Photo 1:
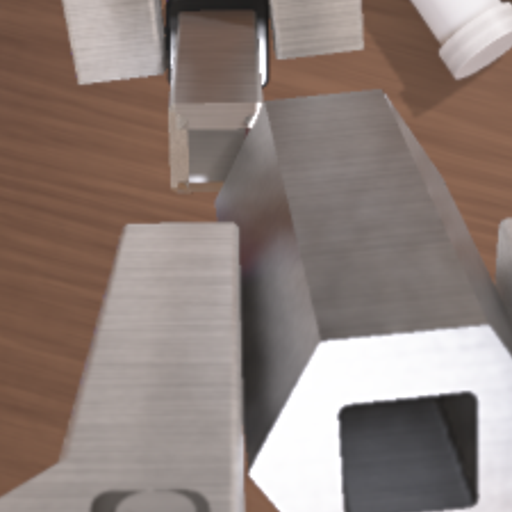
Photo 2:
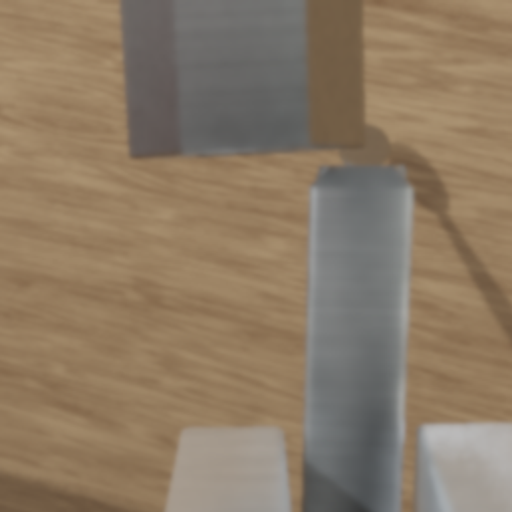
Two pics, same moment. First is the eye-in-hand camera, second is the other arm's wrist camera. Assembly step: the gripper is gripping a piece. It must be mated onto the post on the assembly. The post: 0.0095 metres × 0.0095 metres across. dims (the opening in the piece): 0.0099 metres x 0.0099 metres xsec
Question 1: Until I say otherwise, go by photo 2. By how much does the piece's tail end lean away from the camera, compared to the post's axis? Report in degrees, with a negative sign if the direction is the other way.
0
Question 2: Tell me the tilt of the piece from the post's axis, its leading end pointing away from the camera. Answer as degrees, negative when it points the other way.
0
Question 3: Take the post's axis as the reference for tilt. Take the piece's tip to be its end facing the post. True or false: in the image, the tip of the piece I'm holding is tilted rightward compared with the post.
True
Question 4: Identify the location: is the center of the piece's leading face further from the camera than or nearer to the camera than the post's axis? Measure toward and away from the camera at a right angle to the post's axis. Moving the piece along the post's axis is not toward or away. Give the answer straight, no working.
further
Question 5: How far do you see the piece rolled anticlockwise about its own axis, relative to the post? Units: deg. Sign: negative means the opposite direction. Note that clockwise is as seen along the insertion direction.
4
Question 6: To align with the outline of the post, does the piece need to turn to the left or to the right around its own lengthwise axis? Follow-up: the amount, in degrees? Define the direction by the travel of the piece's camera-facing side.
left, 4°
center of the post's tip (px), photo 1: [216, 155]
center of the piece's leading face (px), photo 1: [328, 188]
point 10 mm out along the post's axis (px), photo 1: [215, 194]
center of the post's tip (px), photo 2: [362, 165]
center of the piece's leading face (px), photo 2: [247, 153]
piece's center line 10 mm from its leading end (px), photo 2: [242, 45]
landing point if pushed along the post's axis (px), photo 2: [247, 164]
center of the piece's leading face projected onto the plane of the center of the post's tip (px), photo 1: [327, 184]
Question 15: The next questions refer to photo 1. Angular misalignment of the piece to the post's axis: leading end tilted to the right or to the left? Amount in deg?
left, 3°
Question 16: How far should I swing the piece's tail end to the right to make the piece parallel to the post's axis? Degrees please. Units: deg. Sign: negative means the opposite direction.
-3
